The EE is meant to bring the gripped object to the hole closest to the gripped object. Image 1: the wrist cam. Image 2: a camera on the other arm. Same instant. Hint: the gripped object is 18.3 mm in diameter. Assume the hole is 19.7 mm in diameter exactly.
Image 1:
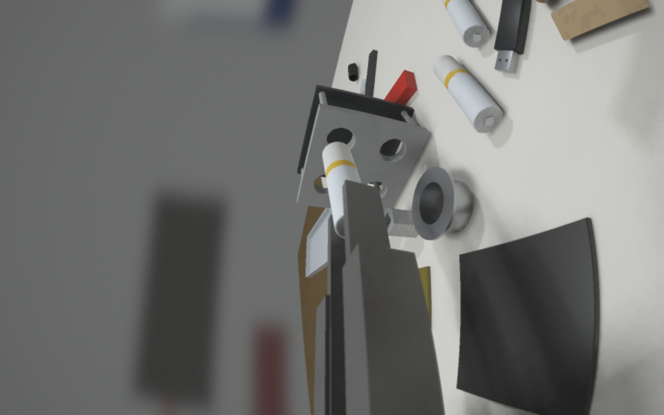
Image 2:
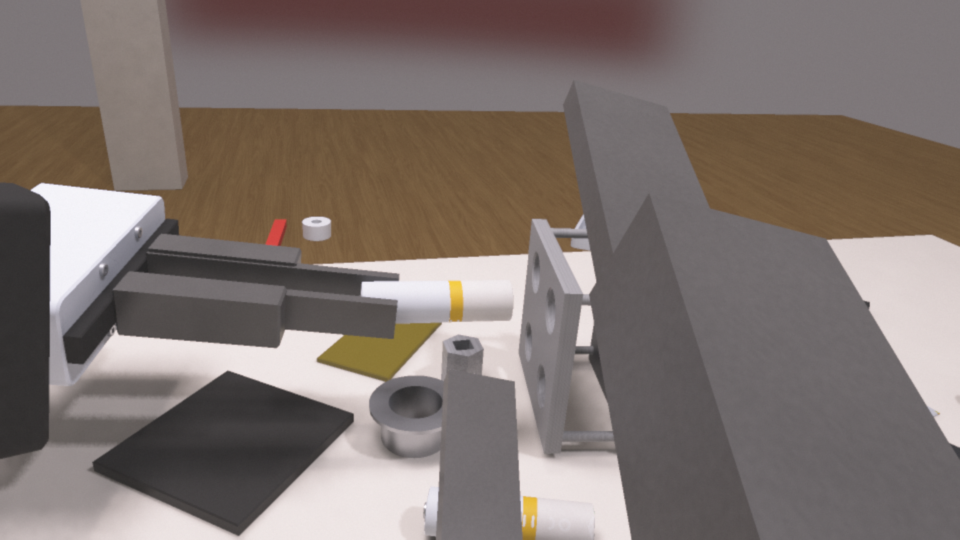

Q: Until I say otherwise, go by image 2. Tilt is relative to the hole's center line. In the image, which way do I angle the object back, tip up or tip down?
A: Tip down
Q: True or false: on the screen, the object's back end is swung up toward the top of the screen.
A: False
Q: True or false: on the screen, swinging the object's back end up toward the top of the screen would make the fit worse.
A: False
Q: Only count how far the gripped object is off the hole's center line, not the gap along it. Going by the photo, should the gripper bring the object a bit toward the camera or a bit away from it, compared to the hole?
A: A bit away from the camera, 2 mm.
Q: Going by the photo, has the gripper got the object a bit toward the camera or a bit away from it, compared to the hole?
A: A bit toward the camera, 2 mm.
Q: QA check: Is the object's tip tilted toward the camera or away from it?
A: The tip is tilted 3° away from the camera.
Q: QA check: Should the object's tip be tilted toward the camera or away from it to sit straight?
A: The tip should be tilted 3° toward the camera.
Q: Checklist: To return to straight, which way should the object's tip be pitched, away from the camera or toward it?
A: The tip should be pitched 3° toward the camera.
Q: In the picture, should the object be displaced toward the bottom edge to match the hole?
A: Yes
